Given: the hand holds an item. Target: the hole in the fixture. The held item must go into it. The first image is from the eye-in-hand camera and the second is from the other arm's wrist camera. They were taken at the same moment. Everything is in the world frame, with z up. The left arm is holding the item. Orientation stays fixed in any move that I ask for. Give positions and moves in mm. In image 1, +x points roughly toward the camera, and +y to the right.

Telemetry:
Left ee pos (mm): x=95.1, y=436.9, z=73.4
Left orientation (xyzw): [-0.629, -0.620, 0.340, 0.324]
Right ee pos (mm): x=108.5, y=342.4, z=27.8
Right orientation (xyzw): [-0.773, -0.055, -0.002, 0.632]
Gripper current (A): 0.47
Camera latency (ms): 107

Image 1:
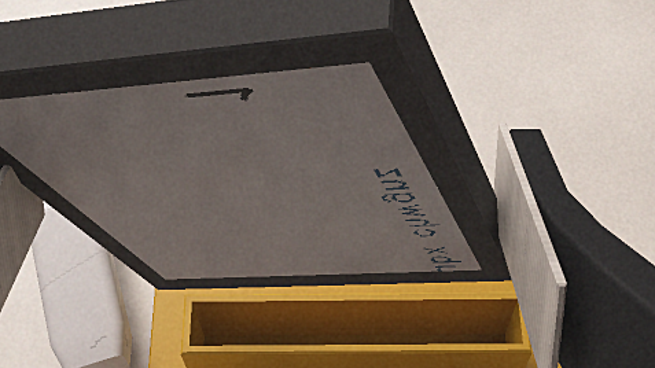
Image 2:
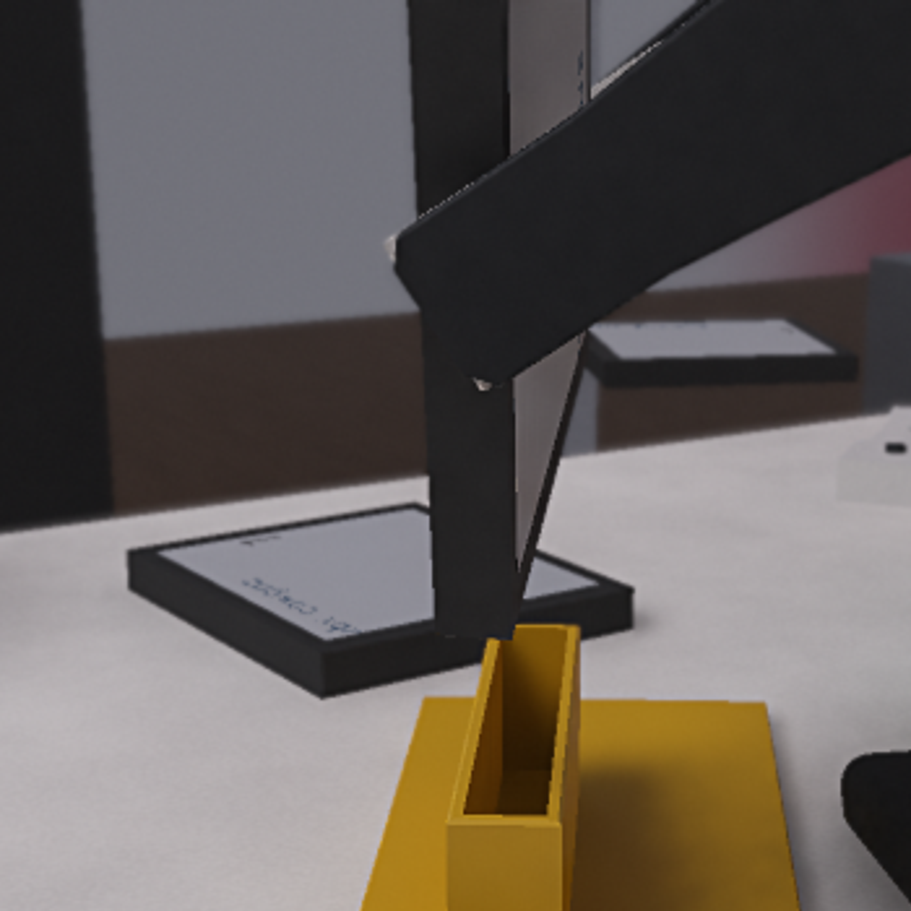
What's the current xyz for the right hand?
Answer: x=108.5, y=342.4, z=27.8
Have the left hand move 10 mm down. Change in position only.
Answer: x=0.0, y=0.0, z=-10.0
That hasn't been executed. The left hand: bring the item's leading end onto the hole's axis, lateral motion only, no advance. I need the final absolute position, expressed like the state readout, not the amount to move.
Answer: x=95.0, y=441.0, z=73.4
